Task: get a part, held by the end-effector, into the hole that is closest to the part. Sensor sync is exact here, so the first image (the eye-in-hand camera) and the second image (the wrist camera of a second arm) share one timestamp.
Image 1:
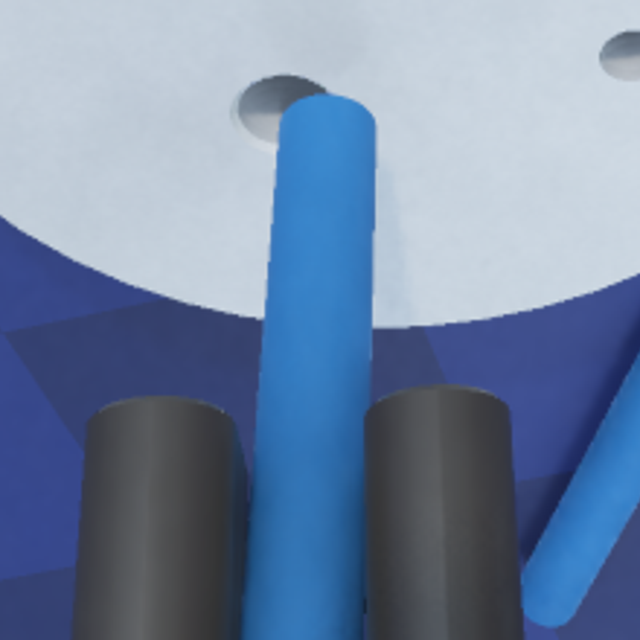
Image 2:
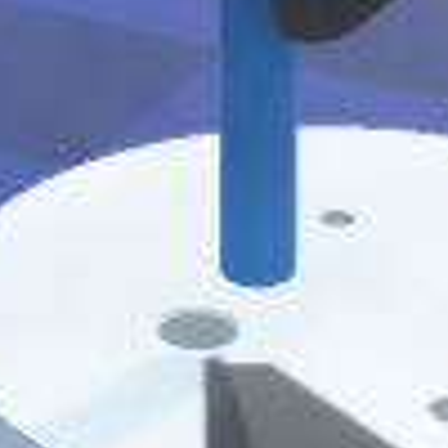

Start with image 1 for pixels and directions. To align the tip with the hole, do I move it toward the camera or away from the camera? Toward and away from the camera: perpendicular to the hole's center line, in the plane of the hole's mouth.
Away

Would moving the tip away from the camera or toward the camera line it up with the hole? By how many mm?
Away, 5.2 mm

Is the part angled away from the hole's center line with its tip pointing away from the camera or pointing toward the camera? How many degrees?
Toward, 2.4 deg

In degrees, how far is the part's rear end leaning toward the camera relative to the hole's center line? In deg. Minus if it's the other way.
-2.4

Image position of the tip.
(327, 128)

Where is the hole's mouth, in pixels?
(285, 115)

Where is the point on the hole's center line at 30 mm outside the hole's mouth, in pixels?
(269, 388)

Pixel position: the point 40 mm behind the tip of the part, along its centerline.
(306, 556)

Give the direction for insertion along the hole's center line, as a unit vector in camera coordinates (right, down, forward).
[-0.05, -0.64, 0.77]

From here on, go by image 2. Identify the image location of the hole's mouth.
(197, 327)

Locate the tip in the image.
(258, 269)

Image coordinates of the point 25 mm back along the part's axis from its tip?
(258, 56)

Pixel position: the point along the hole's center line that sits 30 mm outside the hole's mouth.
(206, 72)

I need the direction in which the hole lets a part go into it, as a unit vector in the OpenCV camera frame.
[-0.01, 0.86, 0.51]

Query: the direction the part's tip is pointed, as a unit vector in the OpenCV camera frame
[0.03, 0.85, 0.52]

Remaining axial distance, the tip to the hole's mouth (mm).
6.8 mm

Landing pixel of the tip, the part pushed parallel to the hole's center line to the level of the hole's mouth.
(255, 325)

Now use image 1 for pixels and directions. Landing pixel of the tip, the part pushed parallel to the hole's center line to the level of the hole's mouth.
(329, 74)

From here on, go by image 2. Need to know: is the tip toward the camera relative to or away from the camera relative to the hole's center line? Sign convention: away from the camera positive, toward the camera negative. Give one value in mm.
+1.0

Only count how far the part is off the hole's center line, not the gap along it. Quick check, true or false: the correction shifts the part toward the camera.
True
